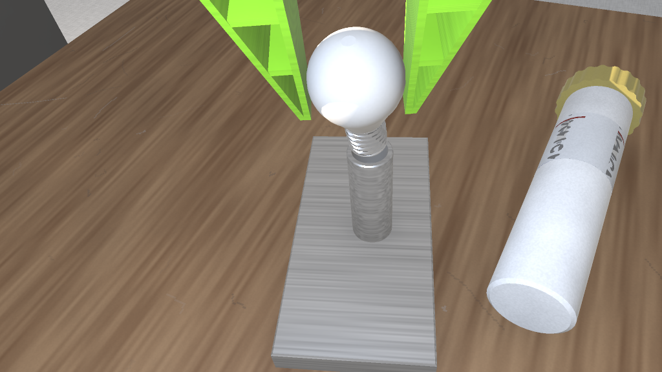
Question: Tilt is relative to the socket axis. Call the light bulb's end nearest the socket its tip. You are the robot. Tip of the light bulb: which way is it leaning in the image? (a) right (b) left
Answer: a

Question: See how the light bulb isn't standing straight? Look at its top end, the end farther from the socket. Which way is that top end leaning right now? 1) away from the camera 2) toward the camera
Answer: 2

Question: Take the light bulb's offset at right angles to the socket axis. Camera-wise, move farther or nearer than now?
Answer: Farther
